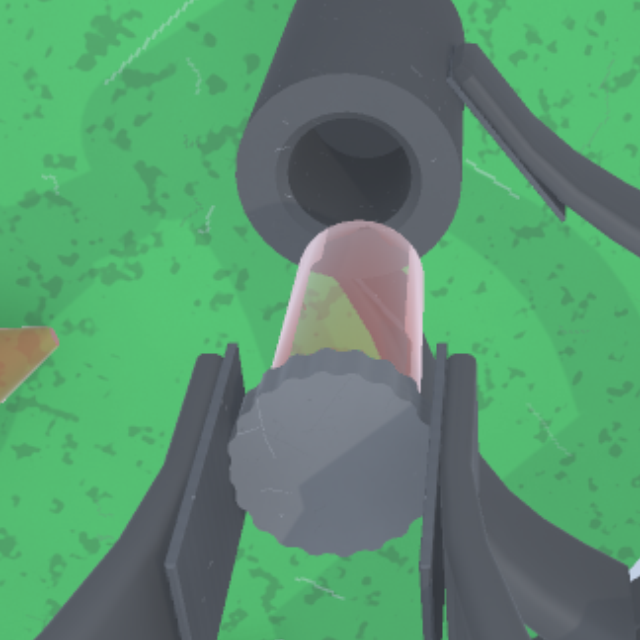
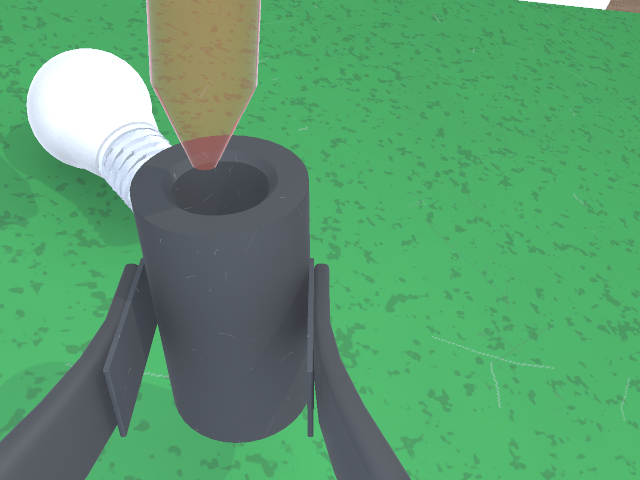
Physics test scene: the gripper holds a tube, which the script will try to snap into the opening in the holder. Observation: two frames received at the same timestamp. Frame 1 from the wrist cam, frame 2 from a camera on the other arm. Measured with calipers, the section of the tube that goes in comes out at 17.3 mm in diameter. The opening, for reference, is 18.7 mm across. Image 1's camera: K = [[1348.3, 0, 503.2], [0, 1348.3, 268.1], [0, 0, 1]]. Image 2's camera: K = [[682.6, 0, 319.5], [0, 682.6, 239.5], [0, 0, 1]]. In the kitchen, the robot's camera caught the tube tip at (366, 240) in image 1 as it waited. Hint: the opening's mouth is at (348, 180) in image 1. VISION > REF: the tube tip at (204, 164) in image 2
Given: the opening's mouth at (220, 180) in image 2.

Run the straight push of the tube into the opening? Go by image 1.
Not yet. Swing the tube's rear end 7° away from the camera, pivoting on its tip. Shift the tube 4 mm left and 5 mm toward the camera. Then push it straight in.
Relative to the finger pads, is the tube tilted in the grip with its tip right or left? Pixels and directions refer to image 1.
Left
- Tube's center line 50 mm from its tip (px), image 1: (344, 394)
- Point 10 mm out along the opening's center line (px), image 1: (342, 209)
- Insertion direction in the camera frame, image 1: [-0.02, -0.48, 0.88]
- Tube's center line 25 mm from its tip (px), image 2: (204, 22)
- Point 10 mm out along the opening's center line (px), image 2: (215, 135)
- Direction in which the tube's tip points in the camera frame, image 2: [-0.10, 0.82, 0.57]
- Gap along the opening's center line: 8 mm
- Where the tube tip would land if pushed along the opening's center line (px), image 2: (209, 201)
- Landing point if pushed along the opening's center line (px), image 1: (370, 216)
